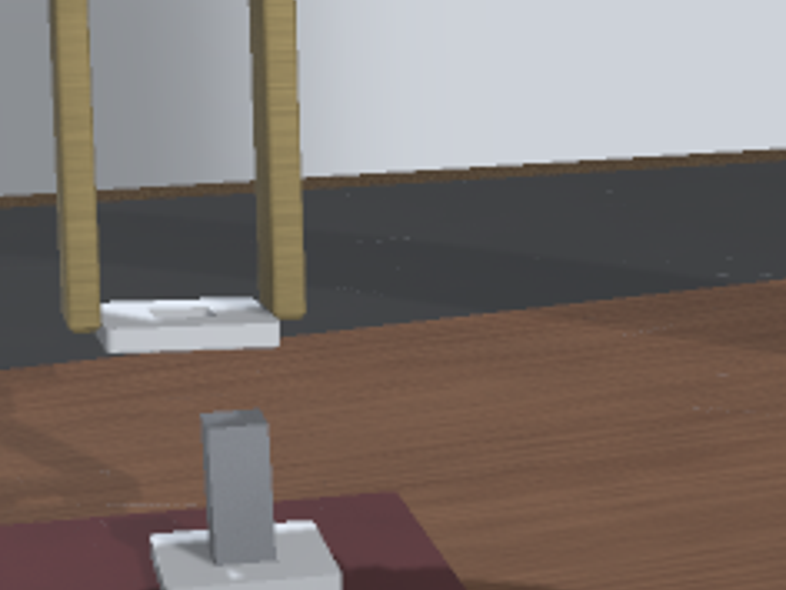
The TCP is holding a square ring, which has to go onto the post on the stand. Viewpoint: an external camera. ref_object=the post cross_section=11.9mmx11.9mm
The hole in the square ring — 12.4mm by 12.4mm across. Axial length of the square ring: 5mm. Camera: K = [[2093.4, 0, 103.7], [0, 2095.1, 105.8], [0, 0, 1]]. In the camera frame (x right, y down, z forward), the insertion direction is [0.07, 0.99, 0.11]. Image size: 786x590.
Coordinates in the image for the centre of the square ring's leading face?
[182, 336]
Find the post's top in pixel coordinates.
[233, 418]
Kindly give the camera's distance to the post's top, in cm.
41.8 cm
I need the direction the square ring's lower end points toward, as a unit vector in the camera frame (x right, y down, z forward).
[0.02, 1.00, 0.06]
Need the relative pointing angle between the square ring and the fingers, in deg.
2.4°
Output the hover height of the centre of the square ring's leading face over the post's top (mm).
15.5 mm
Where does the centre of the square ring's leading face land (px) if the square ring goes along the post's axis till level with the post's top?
[187, 412]
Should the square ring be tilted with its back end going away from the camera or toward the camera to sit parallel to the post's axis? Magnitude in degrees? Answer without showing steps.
Toward, 3.3°
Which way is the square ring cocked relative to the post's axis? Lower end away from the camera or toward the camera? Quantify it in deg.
Toward, 3.3°
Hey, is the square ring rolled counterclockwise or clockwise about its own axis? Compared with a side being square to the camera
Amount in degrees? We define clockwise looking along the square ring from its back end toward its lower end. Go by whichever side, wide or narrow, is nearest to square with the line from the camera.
Counterclockwise, 7.7°
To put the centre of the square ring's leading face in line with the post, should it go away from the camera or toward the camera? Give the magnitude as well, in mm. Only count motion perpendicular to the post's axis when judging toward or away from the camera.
Hard to tell from this view: somewhere between 13.0 mm toward and 2.0 mm toward. I'd look again from closer, or from another side.
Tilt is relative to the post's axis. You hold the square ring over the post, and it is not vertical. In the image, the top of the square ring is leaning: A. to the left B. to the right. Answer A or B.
B
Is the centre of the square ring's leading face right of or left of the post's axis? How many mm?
Left, 9.1 mm
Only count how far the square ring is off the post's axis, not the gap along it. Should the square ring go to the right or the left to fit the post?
It should go to the right.
